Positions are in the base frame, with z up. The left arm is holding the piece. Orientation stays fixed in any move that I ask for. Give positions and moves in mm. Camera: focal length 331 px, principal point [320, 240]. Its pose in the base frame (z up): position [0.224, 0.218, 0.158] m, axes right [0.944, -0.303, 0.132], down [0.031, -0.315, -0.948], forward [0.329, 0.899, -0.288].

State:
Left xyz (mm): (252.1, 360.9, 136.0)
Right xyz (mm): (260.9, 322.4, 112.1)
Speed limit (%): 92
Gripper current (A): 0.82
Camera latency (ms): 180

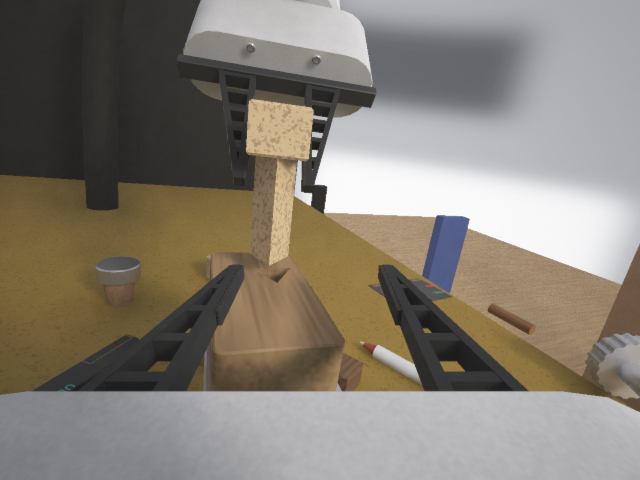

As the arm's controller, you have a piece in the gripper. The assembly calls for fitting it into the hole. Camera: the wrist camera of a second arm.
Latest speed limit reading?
92%
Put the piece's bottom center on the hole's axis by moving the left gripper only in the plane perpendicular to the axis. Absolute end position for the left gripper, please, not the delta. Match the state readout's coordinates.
(254.7, 361.7, 136.0)
